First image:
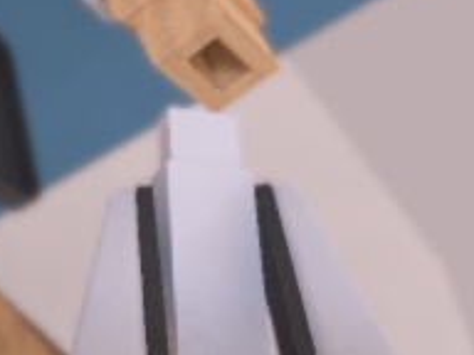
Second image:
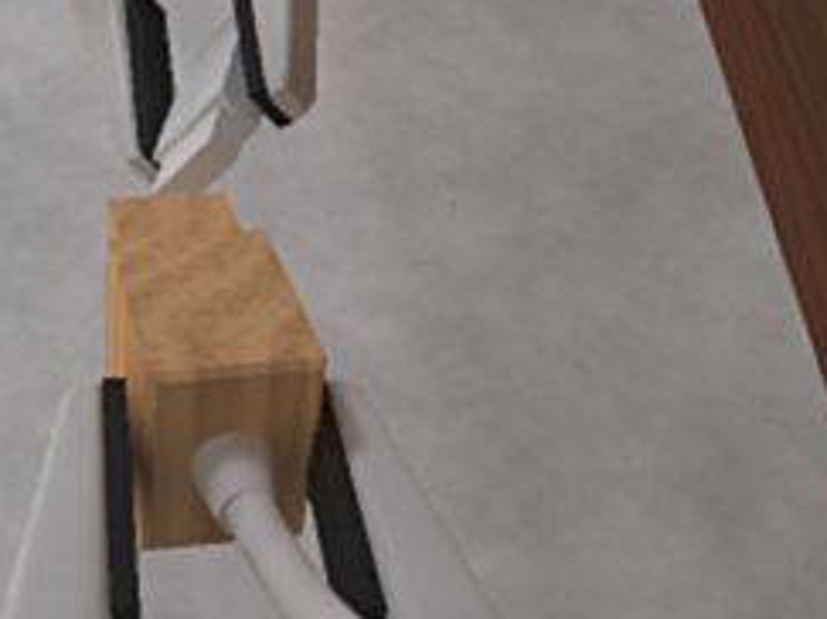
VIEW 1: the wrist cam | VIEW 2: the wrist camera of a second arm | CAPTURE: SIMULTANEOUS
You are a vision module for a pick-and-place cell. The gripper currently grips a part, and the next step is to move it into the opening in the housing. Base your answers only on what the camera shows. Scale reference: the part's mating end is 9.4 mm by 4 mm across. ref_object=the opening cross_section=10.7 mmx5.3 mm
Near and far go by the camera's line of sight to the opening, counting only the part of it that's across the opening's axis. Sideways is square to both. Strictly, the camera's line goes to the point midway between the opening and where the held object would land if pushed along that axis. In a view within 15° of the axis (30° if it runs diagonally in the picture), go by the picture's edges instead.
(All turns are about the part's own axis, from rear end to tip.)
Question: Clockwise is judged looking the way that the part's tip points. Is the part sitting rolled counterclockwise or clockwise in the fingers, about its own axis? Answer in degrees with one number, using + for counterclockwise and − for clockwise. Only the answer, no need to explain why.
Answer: -18

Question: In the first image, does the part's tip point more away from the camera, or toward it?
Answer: away

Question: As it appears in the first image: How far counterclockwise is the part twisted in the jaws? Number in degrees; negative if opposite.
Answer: -18

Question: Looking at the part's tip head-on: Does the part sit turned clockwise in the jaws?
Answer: no

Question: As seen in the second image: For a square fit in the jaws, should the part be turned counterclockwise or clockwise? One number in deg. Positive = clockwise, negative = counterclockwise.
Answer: 18
